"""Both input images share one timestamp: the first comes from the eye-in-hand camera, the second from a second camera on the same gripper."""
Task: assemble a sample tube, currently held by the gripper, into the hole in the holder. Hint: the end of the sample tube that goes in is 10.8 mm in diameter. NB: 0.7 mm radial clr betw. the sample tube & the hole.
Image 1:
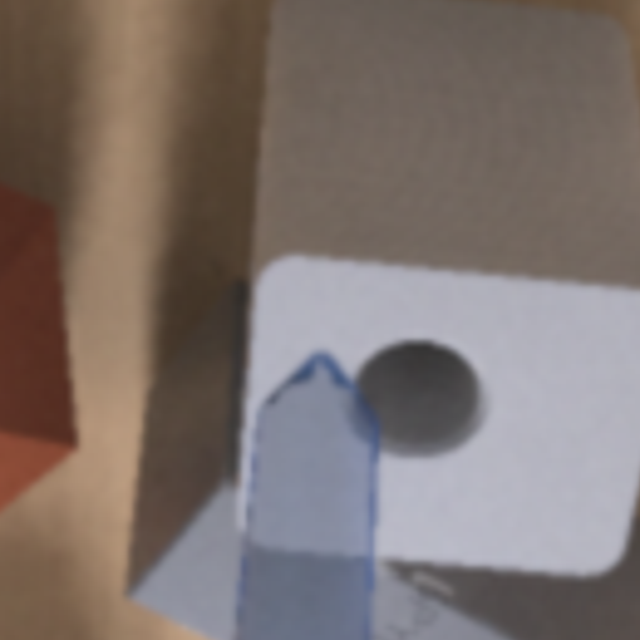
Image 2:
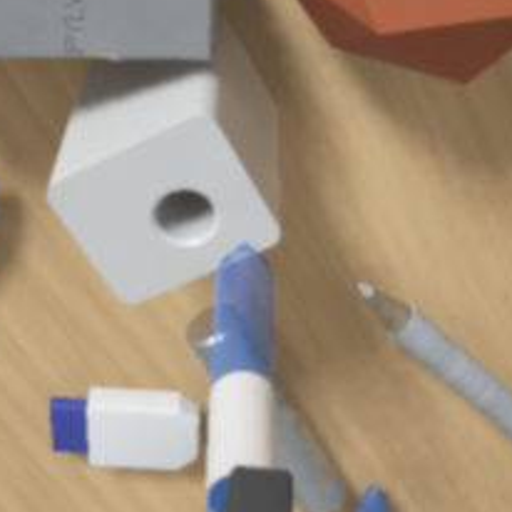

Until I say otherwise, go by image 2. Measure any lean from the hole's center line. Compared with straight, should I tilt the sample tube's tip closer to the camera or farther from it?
Closer to the camera.
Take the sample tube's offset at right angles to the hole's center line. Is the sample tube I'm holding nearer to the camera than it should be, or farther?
It's farther than it should be.
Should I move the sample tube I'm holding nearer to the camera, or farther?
I should move it nearer.
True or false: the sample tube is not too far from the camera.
False
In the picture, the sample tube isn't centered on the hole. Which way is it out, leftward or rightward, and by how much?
Rightward, 12.4 mm
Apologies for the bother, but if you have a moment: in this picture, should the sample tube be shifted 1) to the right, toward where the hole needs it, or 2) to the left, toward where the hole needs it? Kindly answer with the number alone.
2
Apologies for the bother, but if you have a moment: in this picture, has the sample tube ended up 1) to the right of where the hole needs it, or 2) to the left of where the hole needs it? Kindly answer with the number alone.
1
